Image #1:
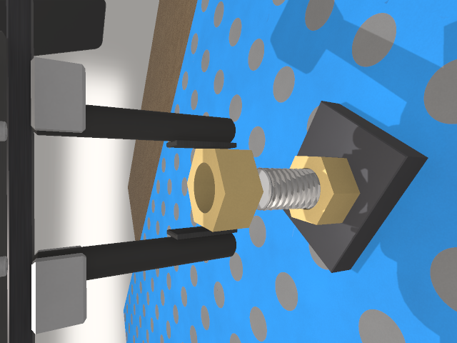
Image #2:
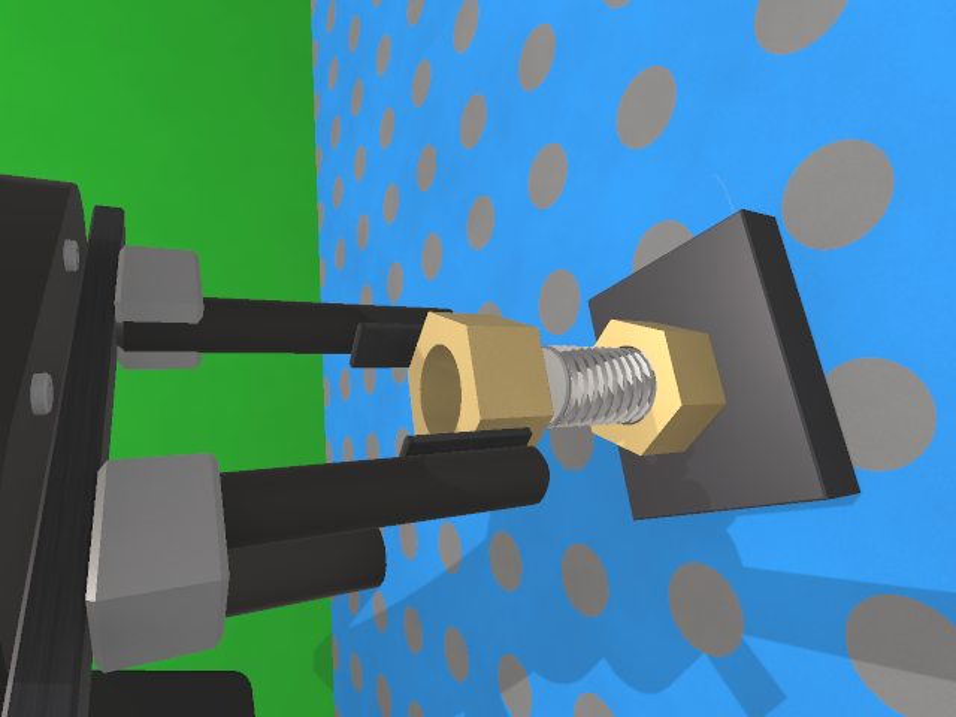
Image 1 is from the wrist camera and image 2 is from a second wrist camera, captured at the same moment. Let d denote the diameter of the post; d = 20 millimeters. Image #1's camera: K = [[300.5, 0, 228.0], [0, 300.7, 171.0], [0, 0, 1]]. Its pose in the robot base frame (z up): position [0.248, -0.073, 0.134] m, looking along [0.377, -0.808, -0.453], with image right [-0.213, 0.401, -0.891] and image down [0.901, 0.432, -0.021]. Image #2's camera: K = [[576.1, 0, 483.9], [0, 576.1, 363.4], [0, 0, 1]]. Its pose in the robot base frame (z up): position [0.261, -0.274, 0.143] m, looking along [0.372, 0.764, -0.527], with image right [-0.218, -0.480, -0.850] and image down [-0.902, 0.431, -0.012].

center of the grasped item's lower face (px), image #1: (239, 186)
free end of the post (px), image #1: (258, 189)
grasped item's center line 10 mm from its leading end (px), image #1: (218, 187)
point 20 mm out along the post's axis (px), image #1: (218, 189)
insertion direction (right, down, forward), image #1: [0.89, 0.02, 0.45]
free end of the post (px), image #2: (541, 386)
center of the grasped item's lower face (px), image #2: (507, 390)
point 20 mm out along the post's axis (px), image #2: (468, 387)
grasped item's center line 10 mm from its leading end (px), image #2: (468, 392)
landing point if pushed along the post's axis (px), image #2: (543, 390)
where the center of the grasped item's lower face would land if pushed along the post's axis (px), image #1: (258, 186)
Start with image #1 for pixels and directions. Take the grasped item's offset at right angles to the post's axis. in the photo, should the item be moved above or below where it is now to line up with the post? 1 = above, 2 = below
2
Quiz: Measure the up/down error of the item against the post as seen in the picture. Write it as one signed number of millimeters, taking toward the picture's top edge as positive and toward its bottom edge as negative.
+1.1 mm
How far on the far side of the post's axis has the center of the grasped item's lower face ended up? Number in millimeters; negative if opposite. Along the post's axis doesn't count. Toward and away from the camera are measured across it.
-0.3
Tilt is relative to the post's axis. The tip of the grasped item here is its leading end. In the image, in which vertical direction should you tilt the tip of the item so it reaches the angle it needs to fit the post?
Down
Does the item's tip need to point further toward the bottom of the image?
Yes
